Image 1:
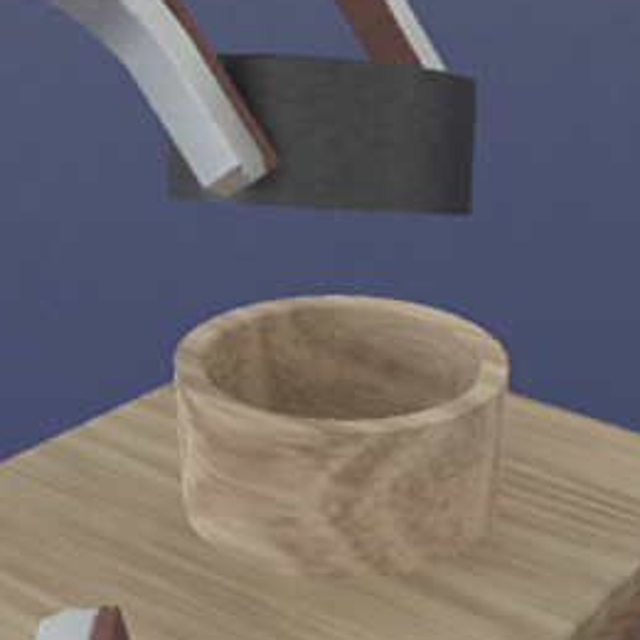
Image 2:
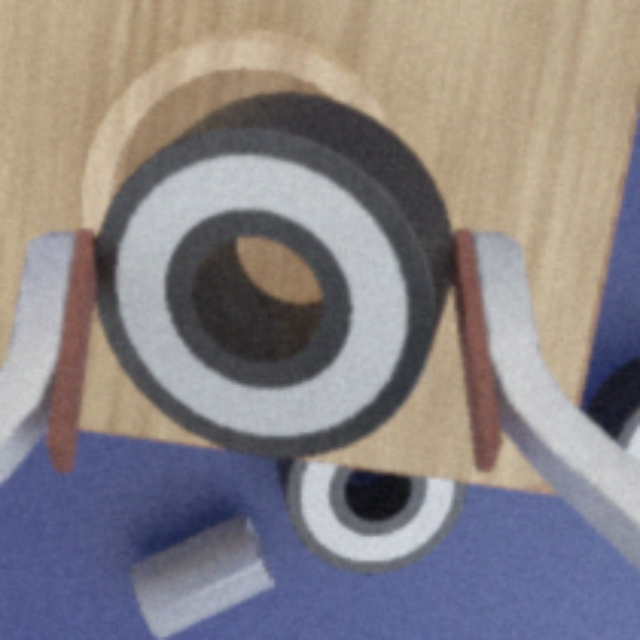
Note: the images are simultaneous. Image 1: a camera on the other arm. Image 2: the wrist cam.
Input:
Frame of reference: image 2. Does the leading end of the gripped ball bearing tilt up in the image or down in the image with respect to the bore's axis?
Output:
Up
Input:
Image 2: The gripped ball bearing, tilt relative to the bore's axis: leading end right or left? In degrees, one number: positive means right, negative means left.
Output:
15.7
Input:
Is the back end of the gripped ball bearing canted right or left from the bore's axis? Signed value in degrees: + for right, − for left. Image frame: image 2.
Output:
-15.7
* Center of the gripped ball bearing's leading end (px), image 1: [320, 206]
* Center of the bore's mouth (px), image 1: [343, 357]
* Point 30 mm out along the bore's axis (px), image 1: [344, 158]
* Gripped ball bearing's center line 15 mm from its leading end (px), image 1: [323, 91]
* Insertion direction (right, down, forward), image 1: [-0.06, 0.86, 0.51]
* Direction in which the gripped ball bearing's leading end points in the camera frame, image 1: [-0.06, 0.97, 0.23]
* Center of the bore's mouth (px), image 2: [247, 205]
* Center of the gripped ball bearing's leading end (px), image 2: [295, 246]
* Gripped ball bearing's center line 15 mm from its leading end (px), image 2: [262, 292]
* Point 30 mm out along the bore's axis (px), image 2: [241, 257]
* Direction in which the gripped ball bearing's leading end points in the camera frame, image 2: [0.27, -0.28, 0.92]
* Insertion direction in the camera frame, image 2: [0.00, -0.17, 0.99]
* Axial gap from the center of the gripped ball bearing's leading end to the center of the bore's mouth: 25 mm
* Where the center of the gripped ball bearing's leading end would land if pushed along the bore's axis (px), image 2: [292, 204]
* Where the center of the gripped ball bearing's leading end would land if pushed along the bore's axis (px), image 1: [321, 373]
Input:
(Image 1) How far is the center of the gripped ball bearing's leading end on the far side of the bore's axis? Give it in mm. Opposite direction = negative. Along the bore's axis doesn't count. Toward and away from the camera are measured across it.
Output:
-6
